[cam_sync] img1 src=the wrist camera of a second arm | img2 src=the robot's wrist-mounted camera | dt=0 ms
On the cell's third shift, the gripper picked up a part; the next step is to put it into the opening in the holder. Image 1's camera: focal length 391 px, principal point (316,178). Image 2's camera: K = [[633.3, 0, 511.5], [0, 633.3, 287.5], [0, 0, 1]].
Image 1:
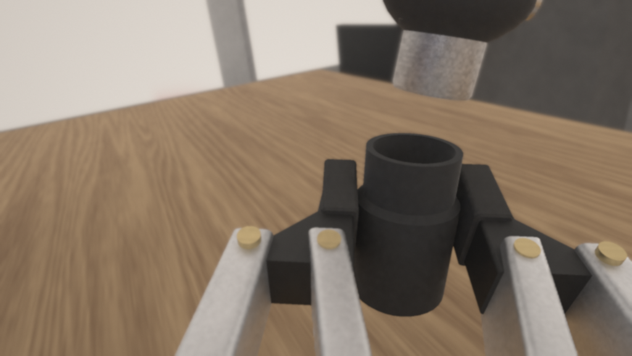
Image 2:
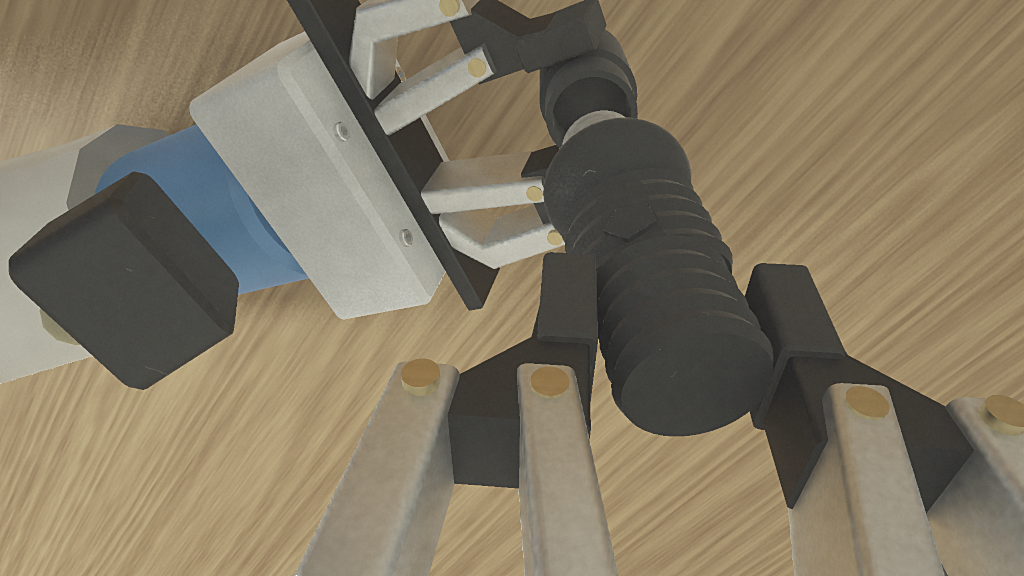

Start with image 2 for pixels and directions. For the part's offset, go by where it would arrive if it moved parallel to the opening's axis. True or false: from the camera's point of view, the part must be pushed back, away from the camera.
False

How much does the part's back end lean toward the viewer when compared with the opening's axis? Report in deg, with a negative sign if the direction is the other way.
-6

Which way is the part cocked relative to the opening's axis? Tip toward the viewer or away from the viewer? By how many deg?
6 deg toward

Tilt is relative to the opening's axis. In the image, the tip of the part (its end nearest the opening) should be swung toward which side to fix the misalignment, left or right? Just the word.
right
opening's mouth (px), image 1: (413,147)
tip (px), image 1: (430,92)
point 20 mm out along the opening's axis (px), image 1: (425,54)
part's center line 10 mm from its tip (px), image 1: (442,42)
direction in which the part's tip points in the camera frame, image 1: [-0.14, 0.92, 0.36]
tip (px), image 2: (598,144)
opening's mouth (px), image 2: (591,116)
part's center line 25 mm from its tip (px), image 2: (623,206)
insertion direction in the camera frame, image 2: [0.03, -0.57, 0.82]
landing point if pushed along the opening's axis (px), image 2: (594,124)
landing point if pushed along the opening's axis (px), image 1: (422,148)
